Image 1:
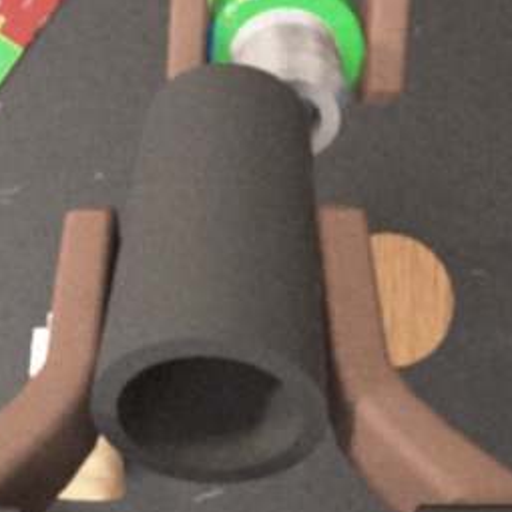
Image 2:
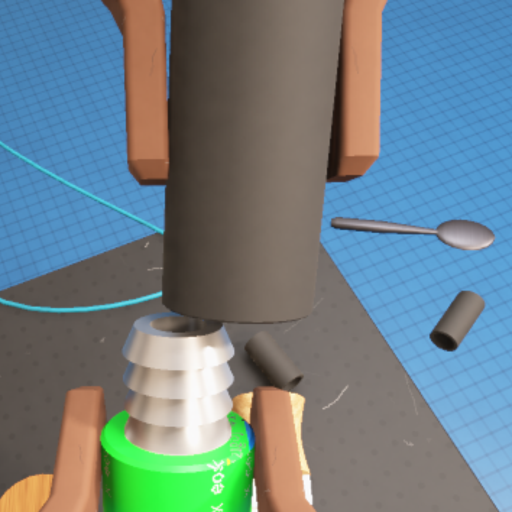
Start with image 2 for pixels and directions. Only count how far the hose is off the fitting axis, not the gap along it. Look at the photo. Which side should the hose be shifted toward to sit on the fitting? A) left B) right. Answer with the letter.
A
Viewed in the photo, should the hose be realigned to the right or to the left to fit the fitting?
Left
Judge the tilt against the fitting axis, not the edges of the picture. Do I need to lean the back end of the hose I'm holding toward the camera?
Yes.
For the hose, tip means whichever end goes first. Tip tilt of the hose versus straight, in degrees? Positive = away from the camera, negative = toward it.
-3°
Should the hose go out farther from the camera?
No
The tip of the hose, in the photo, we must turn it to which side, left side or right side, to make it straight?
right
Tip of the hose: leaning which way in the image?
Left
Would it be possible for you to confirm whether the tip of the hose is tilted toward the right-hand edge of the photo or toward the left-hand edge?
It is tilted toward the left-hand edge.
